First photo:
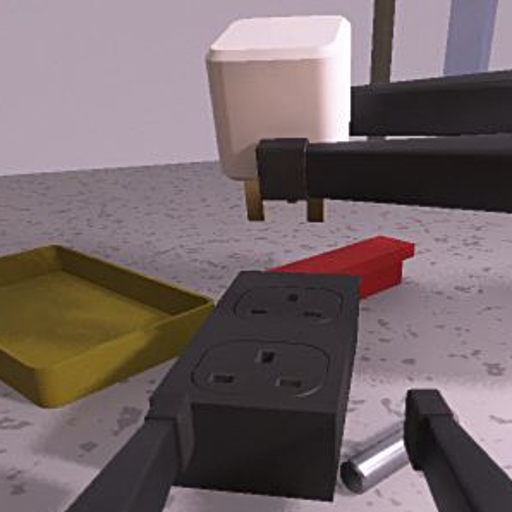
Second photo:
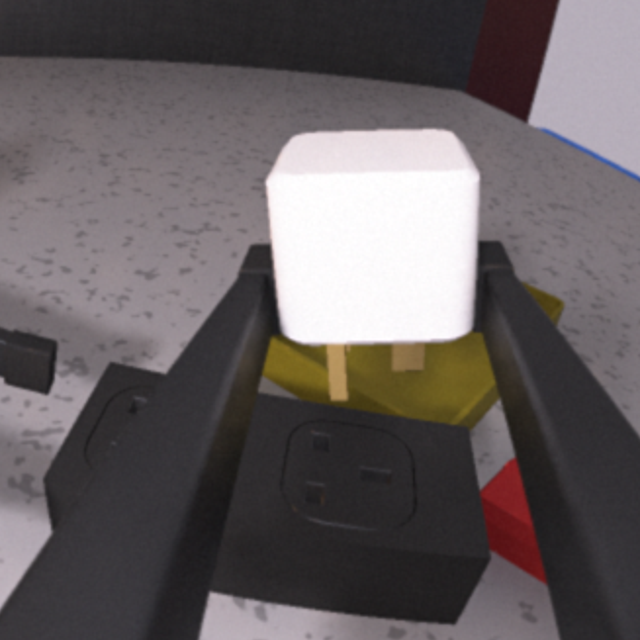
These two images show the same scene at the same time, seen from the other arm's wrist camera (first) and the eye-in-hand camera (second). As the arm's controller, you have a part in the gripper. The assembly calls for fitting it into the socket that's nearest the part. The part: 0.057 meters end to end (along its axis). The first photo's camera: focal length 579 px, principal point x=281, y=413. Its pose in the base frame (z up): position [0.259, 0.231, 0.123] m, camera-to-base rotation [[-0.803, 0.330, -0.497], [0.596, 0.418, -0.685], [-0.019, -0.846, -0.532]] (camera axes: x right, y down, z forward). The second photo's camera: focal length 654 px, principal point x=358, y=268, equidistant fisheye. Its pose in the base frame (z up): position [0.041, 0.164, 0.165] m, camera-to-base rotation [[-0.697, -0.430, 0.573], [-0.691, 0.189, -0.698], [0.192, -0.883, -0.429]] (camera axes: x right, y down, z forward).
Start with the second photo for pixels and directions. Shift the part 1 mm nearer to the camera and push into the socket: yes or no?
No. That move goes the wrong way. Swing the part's back end 13° to the right, pivoting on its tip. Shift the part 1 mm further from the camera. Then guide it straight in.
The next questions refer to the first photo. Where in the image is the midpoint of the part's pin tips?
x=290, y=207
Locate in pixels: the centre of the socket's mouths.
x=289, y=303
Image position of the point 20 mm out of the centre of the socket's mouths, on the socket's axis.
x=288, y=255
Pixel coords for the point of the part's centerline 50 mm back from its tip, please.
x=281, y=57
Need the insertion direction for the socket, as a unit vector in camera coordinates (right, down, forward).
[0.02, 0.85, 0.53]
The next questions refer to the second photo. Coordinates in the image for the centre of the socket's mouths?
x=350, y=471
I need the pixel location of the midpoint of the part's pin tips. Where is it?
x=378, y=368
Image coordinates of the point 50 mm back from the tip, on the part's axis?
x=373, y=180
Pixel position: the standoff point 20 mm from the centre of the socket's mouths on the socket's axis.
x=364, y=419
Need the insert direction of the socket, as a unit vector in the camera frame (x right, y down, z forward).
[-0.19, 0.88, 0.43]
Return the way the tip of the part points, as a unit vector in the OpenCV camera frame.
[0.04, 0.91, 0.42]
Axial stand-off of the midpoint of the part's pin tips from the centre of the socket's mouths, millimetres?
38 mm
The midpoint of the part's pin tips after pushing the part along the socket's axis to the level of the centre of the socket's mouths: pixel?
x=350, y=473
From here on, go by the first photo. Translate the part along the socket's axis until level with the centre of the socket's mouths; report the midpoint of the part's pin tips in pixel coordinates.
x=291, y=303
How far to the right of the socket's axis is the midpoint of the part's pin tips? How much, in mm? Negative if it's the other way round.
+1
